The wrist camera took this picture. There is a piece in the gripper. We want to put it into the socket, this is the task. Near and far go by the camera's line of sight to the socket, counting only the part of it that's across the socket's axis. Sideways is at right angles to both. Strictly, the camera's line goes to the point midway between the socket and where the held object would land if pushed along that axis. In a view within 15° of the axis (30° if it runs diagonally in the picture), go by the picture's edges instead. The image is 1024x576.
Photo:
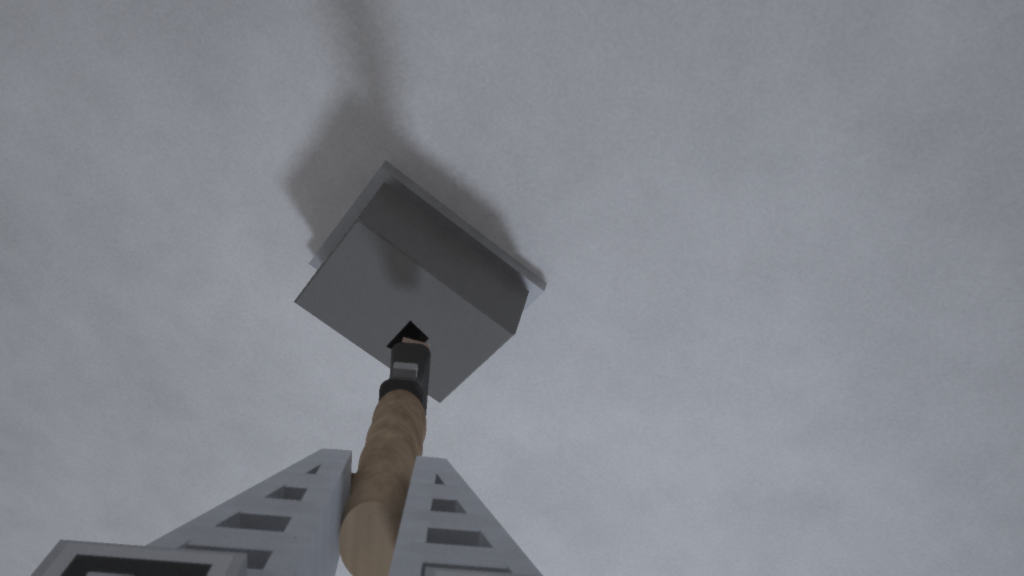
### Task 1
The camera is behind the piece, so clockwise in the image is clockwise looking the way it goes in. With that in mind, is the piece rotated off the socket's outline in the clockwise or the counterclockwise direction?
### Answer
It's rotated off in the counterclockwise direction.

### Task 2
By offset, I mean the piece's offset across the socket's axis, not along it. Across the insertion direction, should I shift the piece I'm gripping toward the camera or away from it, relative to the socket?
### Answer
I should shift it away from the camera.

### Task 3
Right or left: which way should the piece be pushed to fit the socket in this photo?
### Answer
It should be pushed to the left.

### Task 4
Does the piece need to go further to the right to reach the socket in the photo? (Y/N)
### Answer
N

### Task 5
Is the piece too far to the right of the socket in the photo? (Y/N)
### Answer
Y

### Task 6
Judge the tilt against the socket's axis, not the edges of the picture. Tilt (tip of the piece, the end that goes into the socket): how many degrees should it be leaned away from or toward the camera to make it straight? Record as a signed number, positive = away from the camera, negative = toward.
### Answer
-19°

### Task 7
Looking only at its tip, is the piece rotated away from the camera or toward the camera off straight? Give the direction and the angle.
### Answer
Away from the camera, 19°

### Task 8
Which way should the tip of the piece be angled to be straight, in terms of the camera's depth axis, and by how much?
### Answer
Toward the camera, 19°

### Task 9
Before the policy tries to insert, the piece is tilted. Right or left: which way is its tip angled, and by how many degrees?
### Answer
Left, 5 degrees

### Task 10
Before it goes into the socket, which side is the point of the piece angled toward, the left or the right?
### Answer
It's angled toward the left.

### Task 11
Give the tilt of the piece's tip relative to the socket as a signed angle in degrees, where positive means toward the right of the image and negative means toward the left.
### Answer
-5°
